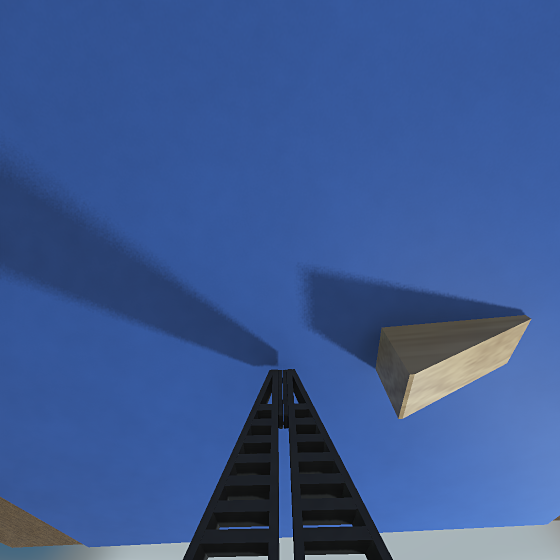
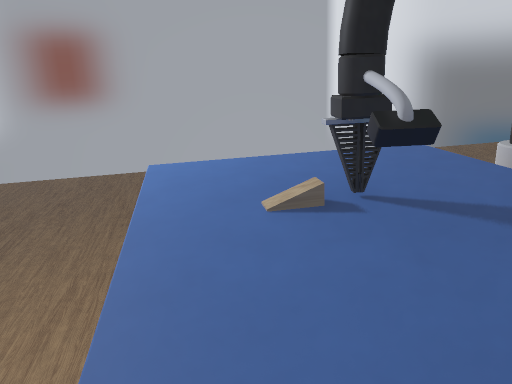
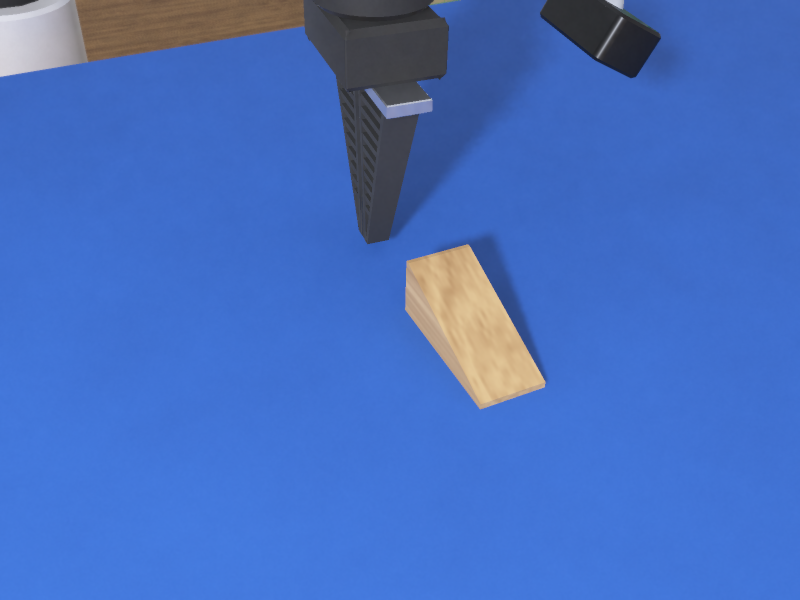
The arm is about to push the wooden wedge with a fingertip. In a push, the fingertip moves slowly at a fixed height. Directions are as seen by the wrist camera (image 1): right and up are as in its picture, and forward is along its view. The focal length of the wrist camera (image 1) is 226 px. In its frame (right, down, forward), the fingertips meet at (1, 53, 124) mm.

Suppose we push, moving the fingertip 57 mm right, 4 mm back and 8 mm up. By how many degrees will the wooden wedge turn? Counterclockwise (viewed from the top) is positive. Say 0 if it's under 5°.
0
